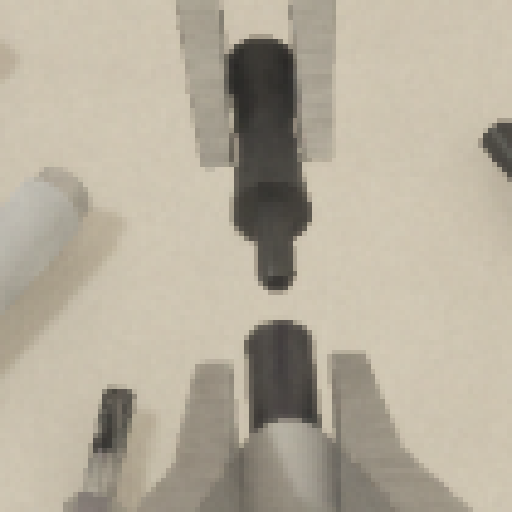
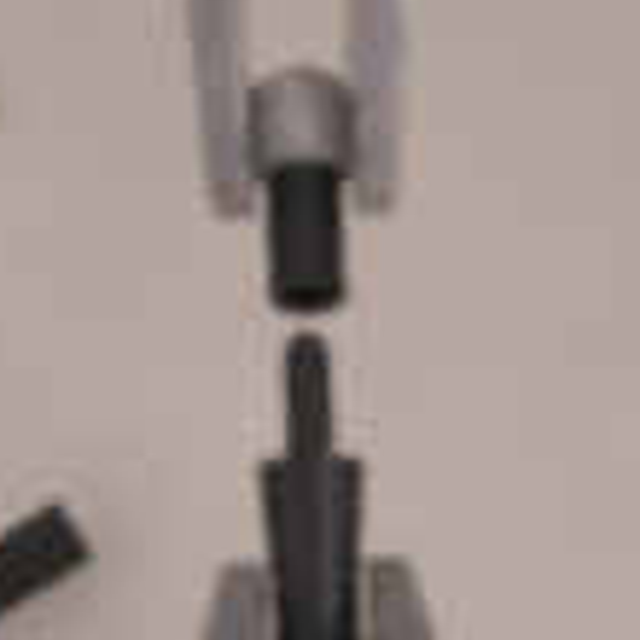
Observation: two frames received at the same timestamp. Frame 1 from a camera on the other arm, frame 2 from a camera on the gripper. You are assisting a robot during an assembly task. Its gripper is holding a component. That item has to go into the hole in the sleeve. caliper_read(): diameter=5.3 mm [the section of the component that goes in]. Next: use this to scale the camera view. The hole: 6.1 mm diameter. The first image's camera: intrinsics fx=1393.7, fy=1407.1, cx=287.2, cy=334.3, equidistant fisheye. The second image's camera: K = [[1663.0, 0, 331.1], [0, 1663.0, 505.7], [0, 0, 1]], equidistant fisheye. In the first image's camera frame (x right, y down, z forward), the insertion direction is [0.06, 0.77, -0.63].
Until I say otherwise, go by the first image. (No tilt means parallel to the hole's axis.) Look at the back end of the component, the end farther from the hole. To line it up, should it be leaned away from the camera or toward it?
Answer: Toward it

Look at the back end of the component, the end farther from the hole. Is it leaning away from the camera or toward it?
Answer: Away

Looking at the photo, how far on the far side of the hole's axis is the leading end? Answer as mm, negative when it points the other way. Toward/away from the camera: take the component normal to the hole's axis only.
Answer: -3.5

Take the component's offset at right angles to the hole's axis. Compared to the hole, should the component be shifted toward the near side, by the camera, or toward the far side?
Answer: Toward the far side, 3.5 mm.

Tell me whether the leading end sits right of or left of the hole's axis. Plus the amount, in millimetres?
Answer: right, 0.4 mm
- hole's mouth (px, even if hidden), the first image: x=278, y=342
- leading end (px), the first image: x=277, y=284
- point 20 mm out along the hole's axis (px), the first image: x=270, y=231
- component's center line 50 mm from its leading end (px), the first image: x=261, y=77
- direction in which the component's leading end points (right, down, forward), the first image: [0.06, 0.69, -0.72]
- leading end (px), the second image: x=305, y=337
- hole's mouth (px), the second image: x=307, y=297
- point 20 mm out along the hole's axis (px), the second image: x=313, y=459
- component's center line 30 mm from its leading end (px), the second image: x=316, y=607
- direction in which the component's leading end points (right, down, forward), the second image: [-0.04, -0.96, 0.26]
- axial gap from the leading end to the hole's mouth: 7.0 mm
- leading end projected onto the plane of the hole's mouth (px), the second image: x=303, y=281
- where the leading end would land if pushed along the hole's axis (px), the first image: x=280, y=325
